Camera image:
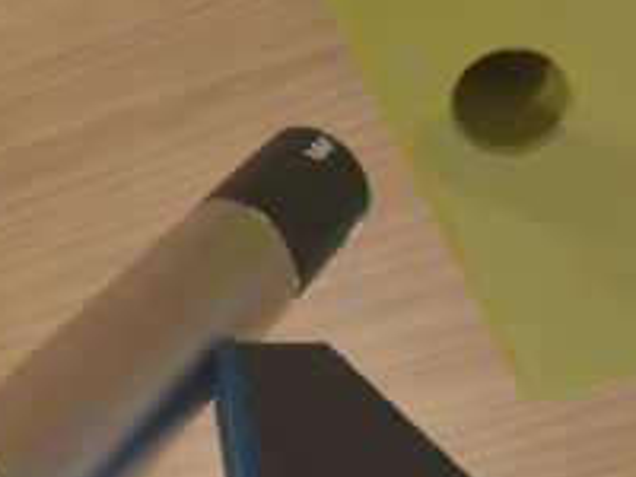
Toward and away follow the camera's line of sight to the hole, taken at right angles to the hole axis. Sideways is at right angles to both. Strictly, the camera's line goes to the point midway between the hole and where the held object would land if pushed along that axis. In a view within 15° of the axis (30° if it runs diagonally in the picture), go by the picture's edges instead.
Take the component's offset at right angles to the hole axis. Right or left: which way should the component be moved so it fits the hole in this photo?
right

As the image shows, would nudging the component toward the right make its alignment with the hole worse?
No

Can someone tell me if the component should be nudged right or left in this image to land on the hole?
It should be nudged right.

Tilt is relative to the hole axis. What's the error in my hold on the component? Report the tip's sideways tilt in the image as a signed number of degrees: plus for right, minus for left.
29°

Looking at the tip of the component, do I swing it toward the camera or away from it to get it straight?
Toward

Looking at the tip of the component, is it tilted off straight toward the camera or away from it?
Away
